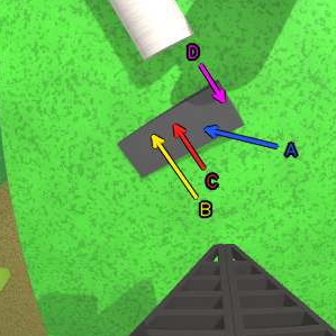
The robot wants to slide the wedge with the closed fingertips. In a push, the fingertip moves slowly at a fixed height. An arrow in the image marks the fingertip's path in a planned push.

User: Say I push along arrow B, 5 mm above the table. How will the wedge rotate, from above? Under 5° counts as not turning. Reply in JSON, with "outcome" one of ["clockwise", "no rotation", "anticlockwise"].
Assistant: {"outcome": "clockwise"}
